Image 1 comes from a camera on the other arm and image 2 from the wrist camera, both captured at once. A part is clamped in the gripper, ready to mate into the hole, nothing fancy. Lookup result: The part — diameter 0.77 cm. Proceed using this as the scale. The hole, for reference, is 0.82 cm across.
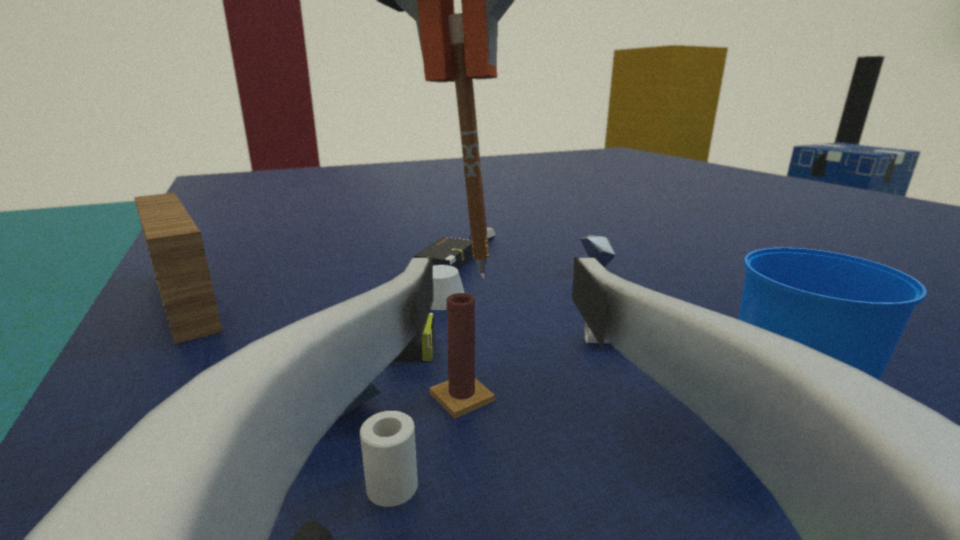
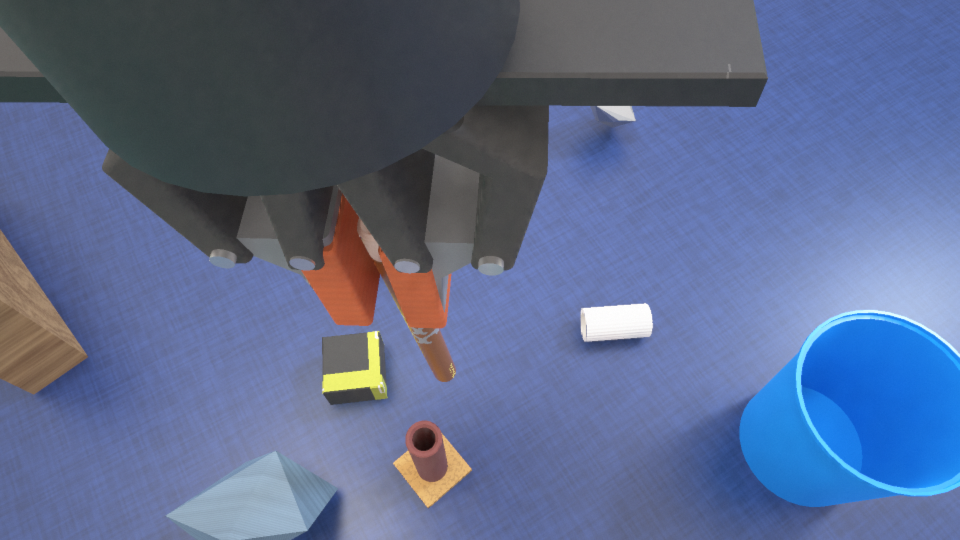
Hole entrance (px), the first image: (460, 298)
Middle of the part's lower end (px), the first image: (483, 278)
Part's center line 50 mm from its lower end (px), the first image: (473, 175)
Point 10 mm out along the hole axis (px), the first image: (460, 277)
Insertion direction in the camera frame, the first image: [0.00, 0.93, 0.37]
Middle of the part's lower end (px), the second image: (449, 380)
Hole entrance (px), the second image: (423, 438)
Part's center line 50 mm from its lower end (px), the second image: (426, 332)
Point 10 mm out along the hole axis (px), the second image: (421, 431)
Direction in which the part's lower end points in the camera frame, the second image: [0.08, 0.42, 0.90]
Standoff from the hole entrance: 2.0 mm
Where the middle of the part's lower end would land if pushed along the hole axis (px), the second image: (449, 381)
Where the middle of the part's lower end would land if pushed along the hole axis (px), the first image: (483, 281)

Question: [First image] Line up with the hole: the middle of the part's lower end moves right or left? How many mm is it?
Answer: Left, 10.7 mm

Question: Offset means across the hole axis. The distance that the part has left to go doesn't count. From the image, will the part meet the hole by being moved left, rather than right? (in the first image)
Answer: Yes

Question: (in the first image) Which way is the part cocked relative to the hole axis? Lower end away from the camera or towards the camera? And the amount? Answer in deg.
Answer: Away, 1°

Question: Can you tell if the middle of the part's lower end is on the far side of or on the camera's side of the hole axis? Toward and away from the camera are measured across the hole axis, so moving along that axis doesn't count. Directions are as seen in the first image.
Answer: Far side

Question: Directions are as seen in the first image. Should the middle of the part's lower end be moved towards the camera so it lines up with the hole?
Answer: Yes

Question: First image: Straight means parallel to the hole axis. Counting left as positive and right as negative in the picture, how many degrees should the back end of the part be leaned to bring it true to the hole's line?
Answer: -6°

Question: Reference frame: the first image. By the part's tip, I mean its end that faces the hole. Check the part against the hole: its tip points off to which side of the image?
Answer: Right

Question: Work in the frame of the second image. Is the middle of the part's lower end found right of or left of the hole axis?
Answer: Right
